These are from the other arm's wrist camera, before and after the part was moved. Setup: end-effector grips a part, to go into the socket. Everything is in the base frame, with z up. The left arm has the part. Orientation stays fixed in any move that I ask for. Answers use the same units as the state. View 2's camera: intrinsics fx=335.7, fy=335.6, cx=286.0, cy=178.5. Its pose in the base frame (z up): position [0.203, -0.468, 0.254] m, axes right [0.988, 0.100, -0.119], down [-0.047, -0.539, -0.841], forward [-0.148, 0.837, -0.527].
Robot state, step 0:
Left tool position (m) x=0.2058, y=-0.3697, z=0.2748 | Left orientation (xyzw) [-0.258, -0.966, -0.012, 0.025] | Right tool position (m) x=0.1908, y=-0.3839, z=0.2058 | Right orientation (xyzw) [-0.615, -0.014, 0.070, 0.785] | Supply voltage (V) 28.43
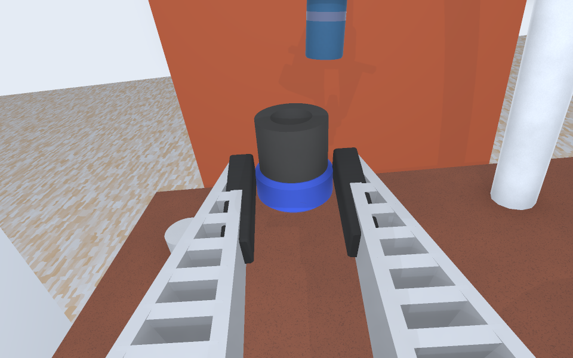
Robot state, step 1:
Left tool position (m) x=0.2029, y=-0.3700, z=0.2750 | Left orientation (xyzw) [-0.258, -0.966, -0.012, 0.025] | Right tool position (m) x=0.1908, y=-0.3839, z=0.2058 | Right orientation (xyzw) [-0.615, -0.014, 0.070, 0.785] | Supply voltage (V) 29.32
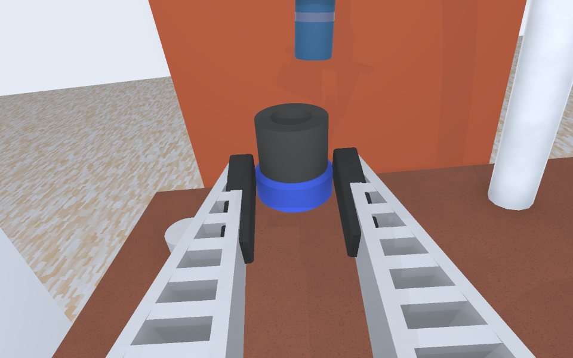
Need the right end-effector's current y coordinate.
-0.3839 m
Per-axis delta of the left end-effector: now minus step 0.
x=-0.0029, y=-0.0003, z=0.0002
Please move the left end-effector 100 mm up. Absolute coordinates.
x=0.2029, y=-0.3700, z=0.3750
